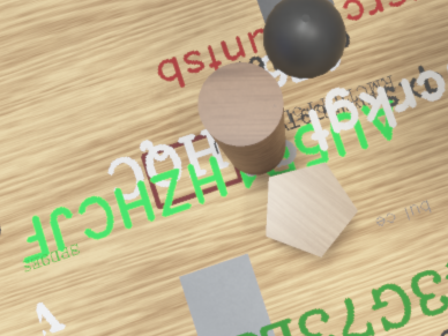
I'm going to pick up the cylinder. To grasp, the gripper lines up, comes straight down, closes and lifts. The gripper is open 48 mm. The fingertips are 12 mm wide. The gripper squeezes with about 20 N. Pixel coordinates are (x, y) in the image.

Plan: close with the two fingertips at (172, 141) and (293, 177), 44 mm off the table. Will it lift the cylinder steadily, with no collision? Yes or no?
No
